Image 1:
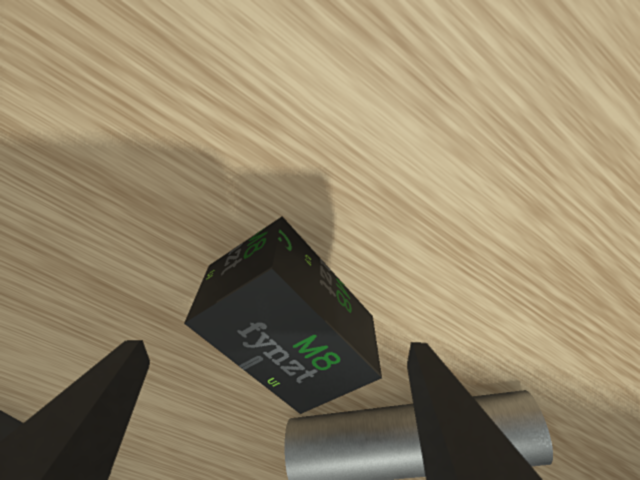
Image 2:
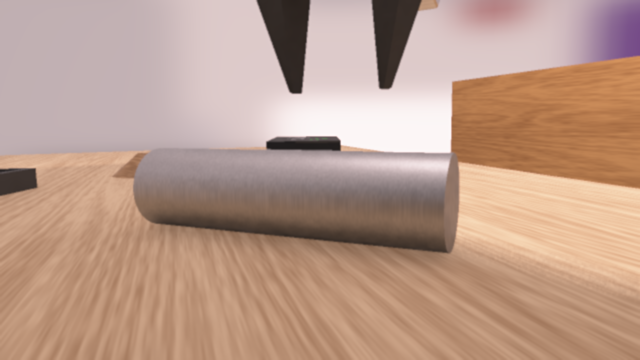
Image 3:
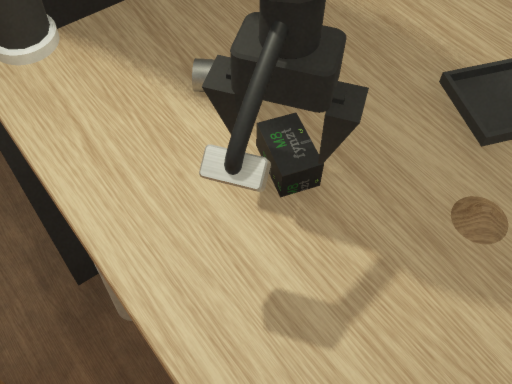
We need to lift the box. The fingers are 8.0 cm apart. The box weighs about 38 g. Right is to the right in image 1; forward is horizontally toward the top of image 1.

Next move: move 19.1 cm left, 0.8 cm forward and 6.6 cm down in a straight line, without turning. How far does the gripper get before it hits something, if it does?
All the way
